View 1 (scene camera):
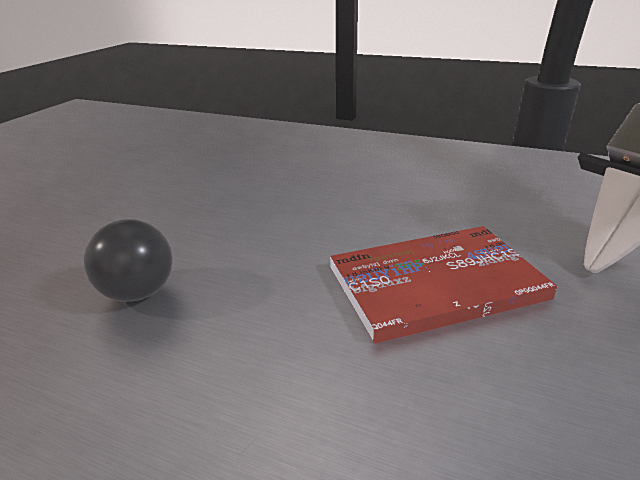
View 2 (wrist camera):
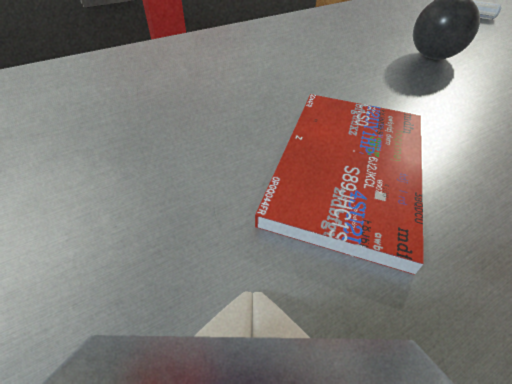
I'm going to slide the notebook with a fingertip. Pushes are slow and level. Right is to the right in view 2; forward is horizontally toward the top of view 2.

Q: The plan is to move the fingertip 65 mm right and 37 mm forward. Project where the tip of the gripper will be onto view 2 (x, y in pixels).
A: [366, 237]

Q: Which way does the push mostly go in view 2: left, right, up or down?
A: right

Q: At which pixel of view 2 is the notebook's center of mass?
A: [350, 163]

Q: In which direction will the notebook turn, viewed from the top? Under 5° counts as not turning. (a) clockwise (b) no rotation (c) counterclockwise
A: c
